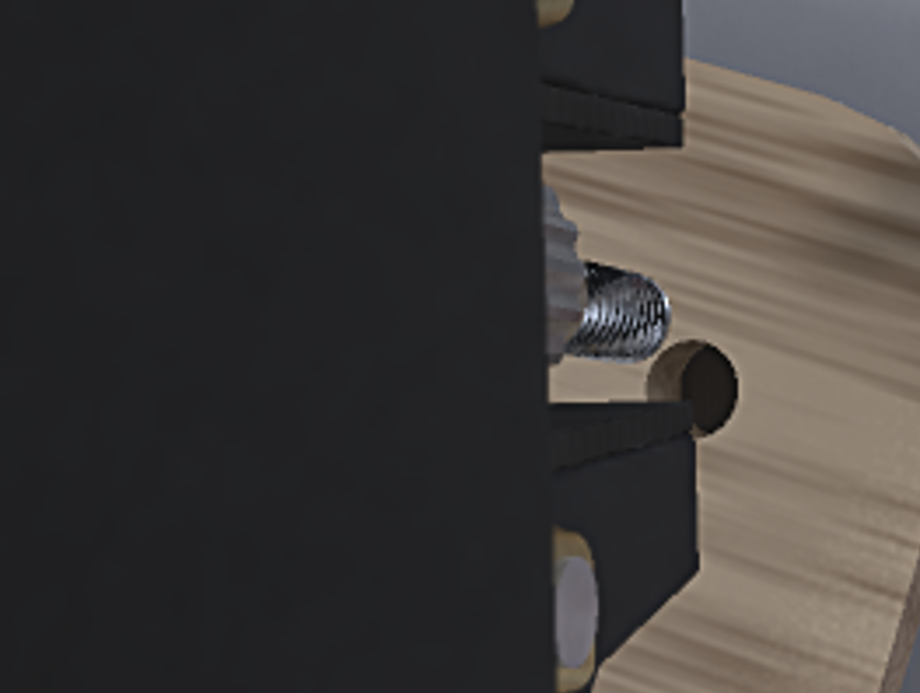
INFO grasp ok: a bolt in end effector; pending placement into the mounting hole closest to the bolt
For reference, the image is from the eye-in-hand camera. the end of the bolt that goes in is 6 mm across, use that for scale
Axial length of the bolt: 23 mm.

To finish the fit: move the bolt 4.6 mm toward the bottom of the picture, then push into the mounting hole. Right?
Not yet. Swing the bolt's rear end 4° toward the bottom of the picture and 5° toward the viewer, pivoting on its tip. Then make that move, and push it straight in.

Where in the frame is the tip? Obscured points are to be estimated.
(632, 319)

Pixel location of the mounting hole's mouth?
(691, 389)

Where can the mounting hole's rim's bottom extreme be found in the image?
(689, 439)

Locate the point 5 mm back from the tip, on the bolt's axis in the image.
(591, 310)

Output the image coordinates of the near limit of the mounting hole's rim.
(738, 391)

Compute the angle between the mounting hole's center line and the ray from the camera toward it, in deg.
24

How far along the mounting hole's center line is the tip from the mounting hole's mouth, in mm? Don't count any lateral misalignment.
9.0 mm

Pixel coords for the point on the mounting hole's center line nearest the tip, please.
(634, 390)

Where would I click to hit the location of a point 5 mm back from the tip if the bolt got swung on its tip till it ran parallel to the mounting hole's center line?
(596, 316)

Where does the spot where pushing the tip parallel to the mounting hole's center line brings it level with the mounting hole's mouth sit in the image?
(689, 323)
